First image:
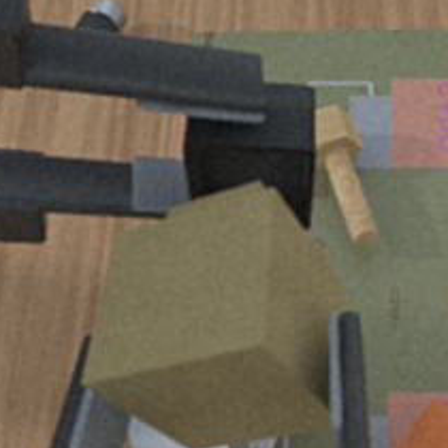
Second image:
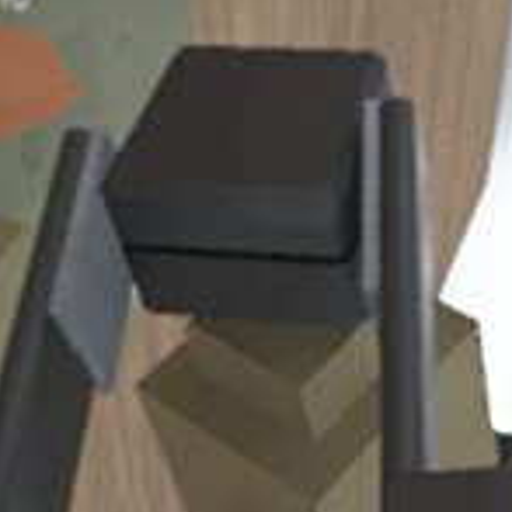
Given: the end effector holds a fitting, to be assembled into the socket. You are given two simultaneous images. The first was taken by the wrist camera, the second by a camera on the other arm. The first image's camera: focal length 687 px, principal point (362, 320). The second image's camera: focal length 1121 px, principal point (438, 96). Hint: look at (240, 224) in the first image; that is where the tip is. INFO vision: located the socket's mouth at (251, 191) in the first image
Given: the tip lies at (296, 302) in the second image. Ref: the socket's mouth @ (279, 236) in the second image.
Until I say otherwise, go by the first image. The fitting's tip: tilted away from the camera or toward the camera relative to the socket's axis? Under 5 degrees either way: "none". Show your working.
If it were straight, the fitting would be seen about 52° from end-on
It's seen about 50° from end-on
Its tail end leans 52 - 50 = 2° toward the camera, so its tip points away from the camera
=> none

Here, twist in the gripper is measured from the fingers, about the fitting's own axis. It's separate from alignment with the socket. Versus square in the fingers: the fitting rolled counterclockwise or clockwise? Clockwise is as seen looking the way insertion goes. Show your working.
Across its tip, its midline runs from (198, 236) to (283, 212)
Square in the fingers, that would run from (193, 227) to (287, 222)
So it's rolled about 17° counterclockwise
=> counterclockwise

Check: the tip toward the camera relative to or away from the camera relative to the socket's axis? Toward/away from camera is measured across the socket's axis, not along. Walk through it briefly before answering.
The first image: tip at (240, 224), socket at (251, 191)
The second image: tip at (296, 302), socket at (279, 236)
Let g be the gap along the axis, d the offset away from the first image's camera, and s the offset to the right in the first image
s ≈ -2.3 mm
In the first image it looks 8.4 mm out along the axis: 0.76 g + 0.65 d + 0.01 s = 8.4
In the second image it looks 0.1 mm across the axis (right is positive): -0.93 d + 0.36 s = 0.1
Solving: g = 11.9 mm, d = -1.0 mm
=> toward

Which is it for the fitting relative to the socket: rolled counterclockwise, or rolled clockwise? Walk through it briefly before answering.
Across its tip, its midline runs from (198, 236) to (283, 212)
Matched to the socket, that would run from (191, 222) to (288, 227)
So it's rolled about 28° counterclockwise
=> counterclockwise
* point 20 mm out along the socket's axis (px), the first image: (248, 254)
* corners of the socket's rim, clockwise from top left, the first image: (189, 148), (308, 154), (304, 227), (200, 223)
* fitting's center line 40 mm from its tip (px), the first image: (225, 369)
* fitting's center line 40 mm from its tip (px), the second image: (338, 461)
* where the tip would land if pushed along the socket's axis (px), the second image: (282, 247)
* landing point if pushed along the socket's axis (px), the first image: (242, 187)

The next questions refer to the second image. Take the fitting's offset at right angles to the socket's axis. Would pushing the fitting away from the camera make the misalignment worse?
No

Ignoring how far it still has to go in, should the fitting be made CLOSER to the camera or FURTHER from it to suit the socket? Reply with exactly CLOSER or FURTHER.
FURTHER
